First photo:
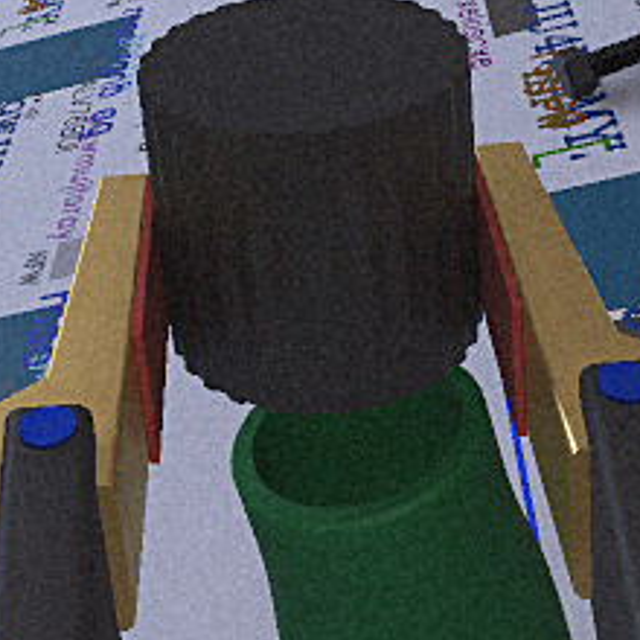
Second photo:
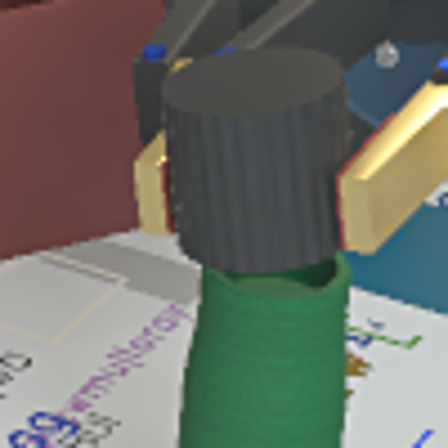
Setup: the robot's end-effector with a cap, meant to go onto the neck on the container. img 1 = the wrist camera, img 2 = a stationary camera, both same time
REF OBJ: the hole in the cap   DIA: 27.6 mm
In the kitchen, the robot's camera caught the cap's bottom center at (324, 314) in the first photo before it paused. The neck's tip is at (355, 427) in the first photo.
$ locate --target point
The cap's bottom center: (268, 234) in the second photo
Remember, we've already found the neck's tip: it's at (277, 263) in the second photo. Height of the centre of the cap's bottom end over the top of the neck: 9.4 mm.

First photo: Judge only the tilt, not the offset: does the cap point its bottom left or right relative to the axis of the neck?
left
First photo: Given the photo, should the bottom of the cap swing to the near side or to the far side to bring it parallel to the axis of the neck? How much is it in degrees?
near side, 1.5°
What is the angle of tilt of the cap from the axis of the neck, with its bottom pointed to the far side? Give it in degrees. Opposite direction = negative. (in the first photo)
1.5
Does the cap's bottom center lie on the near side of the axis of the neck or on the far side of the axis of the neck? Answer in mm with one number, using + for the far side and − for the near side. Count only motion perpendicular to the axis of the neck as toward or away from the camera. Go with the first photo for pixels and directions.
6.8
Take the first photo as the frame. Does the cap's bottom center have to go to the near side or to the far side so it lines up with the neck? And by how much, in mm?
near side, 6.8 mm
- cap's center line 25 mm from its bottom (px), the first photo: (305, 100)
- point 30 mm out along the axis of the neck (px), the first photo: (273, 179)
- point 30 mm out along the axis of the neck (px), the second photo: (291, 117)
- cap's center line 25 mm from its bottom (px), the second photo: (254, 106)
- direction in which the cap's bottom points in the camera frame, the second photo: [0.17, 0.92, 0.36]
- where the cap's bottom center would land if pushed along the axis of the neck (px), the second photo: (264, 279)
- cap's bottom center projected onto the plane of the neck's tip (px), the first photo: (348, 386)
